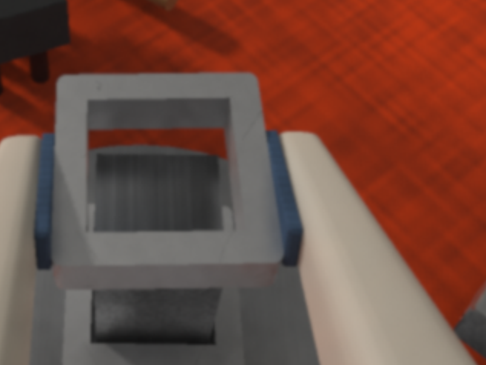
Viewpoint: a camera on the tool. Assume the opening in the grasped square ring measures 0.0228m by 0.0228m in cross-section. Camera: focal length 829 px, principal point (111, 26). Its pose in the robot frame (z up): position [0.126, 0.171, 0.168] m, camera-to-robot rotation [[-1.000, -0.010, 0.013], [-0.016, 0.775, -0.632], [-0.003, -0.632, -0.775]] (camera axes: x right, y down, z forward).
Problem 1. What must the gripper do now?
Move the grasped square ring 1.6 mm towards the camera. Then slide it straight on.
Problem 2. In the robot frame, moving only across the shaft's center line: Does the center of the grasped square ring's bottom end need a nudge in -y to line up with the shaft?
No
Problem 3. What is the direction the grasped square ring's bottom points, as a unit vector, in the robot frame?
[0.00, 0.00, -1.00]
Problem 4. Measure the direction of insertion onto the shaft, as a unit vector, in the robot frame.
[0.00, 0.00, -1.00]
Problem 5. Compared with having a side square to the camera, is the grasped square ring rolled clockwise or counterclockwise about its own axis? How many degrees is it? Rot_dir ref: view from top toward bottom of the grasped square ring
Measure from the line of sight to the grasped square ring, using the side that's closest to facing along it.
7° counterclockwise
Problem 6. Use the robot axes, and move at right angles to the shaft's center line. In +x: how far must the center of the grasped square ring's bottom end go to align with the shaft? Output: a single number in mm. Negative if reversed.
0.1
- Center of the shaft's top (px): (158, 210)
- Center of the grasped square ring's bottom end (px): (159, 189)
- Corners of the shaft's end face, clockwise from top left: (96, 153), (218, 155), (226, 272), (92, 270)
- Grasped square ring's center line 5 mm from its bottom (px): (160, 174)
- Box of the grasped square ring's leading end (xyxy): [54, 103, 275, 290]
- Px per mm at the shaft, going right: 6.2
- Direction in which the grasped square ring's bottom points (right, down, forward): [0.00, 0.63, 0.78]
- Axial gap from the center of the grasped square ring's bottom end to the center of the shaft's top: 3.8 mm
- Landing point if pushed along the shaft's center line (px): (158, 200)
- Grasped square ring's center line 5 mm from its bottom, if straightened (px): (160, 174)
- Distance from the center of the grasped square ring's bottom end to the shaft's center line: 1.6 mm
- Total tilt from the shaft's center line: 0°
